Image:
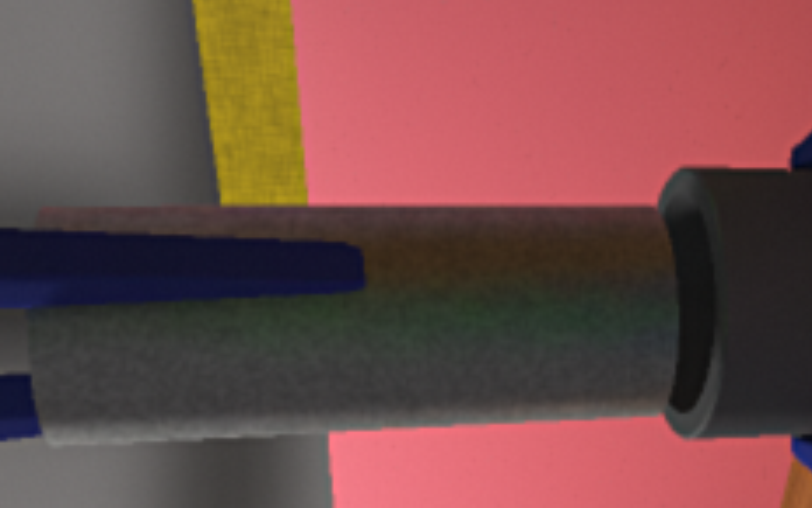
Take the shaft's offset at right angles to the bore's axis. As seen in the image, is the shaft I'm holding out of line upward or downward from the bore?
downward

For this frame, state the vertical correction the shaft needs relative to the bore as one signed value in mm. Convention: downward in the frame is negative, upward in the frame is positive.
+0.9 mm

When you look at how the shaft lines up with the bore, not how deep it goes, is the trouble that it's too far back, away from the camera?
No

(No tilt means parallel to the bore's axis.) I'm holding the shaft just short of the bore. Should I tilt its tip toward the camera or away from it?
Away from the camera.

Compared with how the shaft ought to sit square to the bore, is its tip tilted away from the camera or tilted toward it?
Toward it

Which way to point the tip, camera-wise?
Away from the camera.
